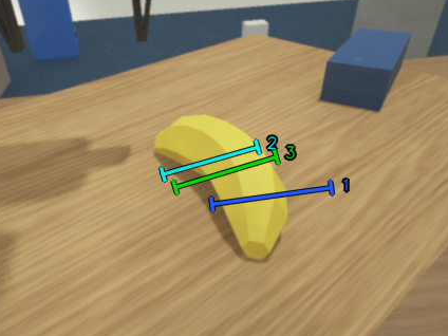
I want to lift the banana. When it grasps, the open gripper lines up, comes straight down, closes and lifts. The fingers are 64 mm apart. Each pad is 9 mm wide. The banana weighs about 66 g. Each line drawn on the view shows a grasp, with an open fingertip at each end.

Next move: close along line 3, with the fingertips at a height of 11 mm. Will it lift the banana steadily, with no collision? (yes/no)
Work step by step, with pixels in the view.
Open fingertips: (175, 187) and (276, 157)
Way in: clear.
The fingers overlap it by 19 mm from their tips.
Width at the pads: 34 mm
Once gripped, the pads press on it head-on.
Weight: about 66 g
Center of mass: (222, 164), 3 mm horizontally from the middle of where it's gripped
The pads can hold that.
Answer: yes
